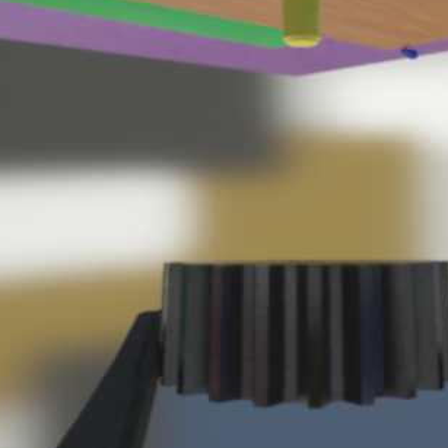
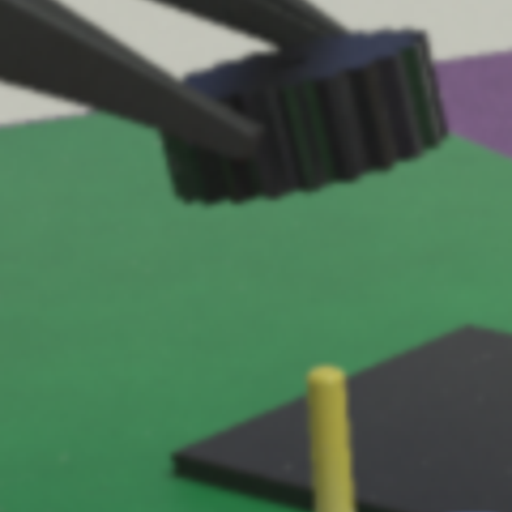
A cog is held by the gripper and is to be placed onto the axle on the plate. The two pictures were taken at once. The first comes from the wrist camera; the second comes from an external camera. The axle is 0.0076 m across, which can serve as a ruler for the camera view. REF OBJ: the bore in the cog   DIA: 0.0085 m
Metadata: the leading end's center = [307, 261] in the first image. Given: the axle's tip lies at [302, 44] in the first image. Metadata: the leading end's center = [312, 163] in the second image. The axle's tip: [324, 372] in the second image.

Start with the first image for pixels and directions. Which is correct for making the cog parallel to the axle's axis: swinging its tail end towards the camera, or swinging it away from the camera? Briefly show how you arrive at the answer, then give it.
If it were straight, the cog would be seen about 100° from end-on
It's seen about 91° from end-on
Its tail end leans 100 - 91 = 9° towards the camera, so its leading end points away from the camera
=> away
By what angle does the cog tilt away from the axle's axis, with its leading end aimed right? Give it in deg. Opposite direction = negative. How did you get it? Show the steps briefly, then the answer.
Leading end at [307, 261]
20 mm back along its center line: [308, 368]
If it were straight, that would be at [309, 363]
The difference has a component of 1.8 px left
At about 5.15 px/mm, that's 1.8 / 5.15 = 0.3 mm
Its tail end leans asin(0.3 / 20) = 1° that way, so its leading end points right
=> +1
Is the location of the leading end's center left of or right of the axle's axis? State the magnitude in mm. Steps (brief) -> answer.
Leading end at [307, 261], axle at [302, 44]
Gap along the axis ≈ 43.3 mm
Pushed straight on, it lands at [303, 44]
Its miss has a component of 1.0 px right
Scale that way ≈ 5.0 px/mm
Offset = 1.0 / 5.0 = 0.2 mm
=> right, 0.2 mm
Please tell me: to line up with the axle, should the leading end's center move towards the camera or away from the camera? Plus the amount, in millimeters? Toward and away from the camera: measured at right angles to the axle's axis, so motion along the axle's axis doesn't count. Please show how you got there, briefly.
The first image: leading end at [307, 261], axle at [302, 44]
The second image: leading end at [312, 163], axle at [324, 372]
Let g be the gap along the axis, d the offset away from the first image's camera, and s the offset to the right in the first image
s ≈ 0.2 mm
In the first image it looks 42.5 mm out along the axis: 0.98 g + 0.2 d = 42.5
In the second image it looks 0.7 mm across the axis (right is positive): 0.92 d + 0.39 s = 0.7
Solving: g = 43.2 mm, d = 0.7 mm
=> towards, 0.7 mm
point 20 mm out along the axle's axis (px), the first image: [304, 144]
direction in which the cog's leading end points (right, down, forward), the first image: [-0.01, -0.98, 0.19]
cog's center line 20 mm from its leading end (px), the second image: [288, 64]
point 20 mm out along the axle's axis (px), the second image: [317, 277]
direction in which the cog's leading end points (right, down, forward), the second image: [0.21, 0.92, 0.32]
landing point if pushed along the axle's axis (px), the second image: [327, 371]
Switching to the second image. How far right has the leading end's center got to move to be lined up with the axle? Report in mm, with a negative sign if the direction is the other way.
-0.7
